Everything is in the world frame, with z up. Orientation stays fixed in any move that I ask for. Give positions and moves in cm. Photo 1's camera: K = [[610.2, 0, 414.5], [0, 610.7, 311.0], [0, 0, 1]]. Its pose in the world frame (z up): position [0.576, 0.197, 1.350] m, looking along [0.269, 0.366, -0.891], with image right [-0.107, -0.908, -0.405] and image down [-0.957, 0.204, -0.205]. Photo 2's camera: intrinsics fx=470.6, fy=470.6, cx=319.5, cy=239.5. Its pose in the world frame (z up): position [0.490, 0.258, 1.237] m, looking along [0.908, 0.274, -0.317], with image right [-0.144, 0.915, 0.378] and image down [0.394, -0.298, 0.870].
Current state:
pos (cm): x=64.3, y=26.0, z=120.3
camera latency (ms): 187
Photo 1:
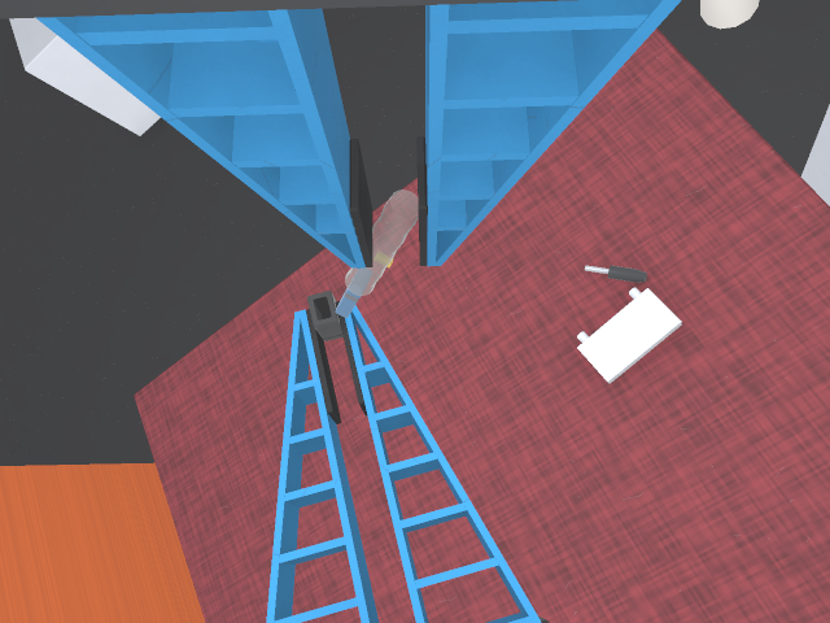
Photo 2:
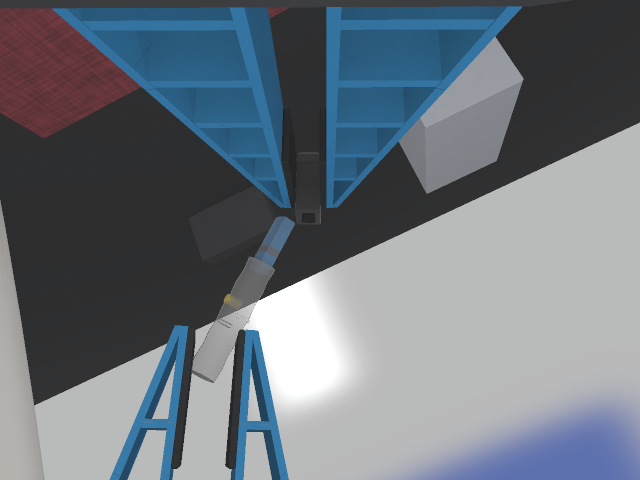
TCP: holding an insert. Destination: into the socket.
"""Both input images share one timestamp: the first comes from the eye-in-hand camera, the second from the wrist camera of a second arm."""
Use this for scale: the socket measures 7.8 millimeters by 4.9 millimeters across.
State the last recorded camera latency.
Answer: 187 ms
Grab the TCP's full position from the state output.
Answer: x=64.3, y=26.0, z=120.3
